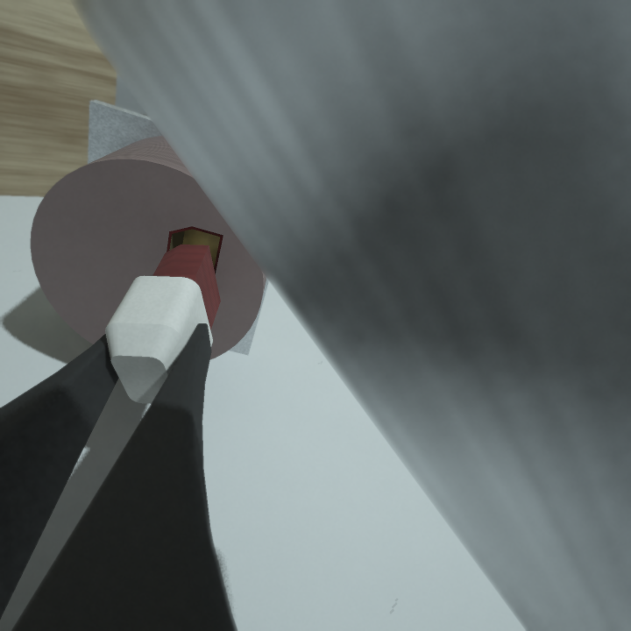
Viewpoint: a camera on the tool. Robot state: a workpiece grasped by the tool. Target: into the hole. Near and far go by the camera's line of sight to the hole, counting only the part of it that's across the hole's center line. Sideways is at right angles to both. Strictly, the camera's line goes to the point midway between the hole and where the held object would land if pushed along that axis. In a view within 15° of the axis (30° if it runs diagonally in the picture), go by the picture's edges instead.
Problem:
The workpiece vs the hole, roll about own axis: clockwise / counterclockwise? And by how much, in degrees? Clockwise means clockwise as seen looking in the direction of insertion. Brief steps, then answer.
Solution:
Across its tip, its midline runs from [171, 272] to [215, 274]
Matched to the hole, that would run from [170, 267] to [215, 279]
So it's rolled about 17° counterclockwise
So: counterclockwise, 17°

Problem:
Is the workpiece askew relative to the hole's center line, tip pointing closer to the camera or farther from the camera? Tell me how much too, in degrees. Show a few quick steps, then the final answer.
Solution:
If it were straight, the workpiece would be seen about 30° from end-on
It's seen about 42° from end-on
Its tail end leans 42 - 30 = 12° farther from the camera, so its tip points closer to the camera
So: closer, 12°

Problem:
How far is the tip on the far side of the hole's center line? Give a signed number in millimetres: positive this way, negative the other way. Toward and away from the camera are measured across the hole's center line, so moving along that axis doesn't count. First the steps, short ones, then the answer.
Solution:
Tip at [193, 273], hole at [191, 262]
Gap along the axis ≈ 3.7 mm
Pushed straight in, it lands at [196, 268]
Its miss has a component of 2.9 px farther from the camera
Scale that way ≈ 2.83 px/mm
Offset = 2.9 / 2.83 = 1.0 mm
So: 1.0
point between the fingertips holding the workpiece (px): [165, 335]
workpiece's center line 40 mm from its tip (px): [147, 377]
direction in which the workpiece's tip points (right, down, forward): [0.06, -0.68, 0.73]
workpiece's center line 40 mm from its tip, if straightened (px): [149, 350]
